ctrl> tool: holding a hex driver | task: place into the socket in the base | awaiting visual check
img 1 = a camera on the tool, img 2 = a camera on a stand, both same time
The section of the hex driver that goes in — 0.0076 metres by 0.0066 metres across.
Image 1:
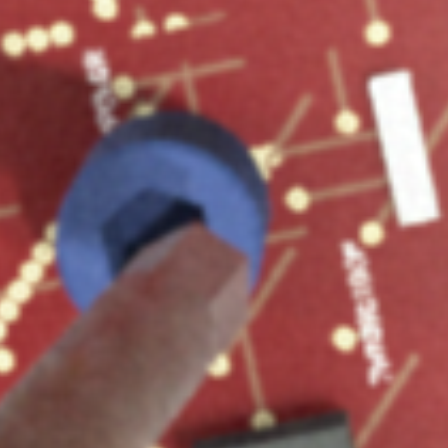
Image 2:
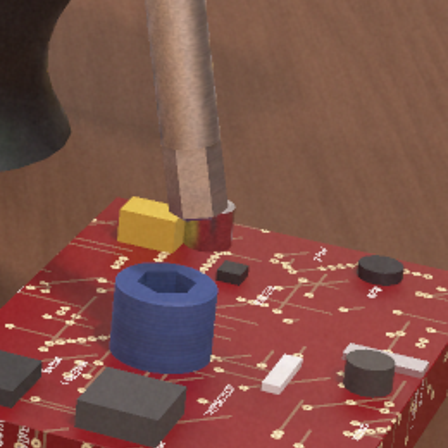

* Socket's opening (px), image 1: x=158, y=245
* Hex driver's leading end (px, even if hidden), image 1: x=198, y=280
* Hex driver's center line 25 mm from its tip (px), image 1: x=74, y=428
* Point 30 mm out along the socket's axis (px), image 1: x=108, y=382
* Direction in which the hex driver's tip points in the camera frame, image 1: [0.22, -0.09, 0.97]
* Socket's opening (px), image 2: x=166, y=282
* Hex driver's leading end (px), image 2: x=198, y=212
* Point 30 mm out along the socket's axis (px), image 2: x=186, y=69
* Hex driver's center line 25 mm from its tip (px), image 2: x=178, y=29
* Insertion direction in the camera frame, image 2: [-0.03, 0.95, 0.32]
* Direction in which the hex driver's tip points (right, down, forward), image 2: [0.15, 0.96, 0.24]
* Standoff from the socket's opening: 11 mm
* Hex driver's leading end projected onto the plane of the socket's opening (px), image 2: x=191, y=288
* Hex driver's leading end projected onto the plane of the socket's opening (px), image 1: x=211, y=237
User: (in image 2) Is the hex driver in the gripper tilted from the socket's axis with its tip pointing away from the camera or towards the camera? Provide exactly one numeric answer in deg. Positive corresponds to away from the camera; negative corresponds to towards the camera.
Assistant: -2
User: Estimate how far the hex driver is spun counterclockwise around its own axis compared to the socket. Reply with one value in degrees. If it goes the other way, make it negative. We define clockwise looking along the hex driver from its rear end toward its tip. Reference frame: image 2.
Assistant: -13
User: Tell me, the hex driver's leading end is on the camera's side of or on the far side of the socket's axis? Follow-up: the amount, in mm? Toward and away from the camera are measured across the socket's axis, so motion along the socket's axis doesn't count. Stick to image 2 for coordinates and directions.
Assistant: Camera's side, 1 mm
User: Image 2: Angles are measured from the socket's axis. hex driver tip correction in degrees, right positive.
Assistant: -11
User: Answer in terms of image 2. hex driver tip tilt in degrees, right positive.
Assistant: 11
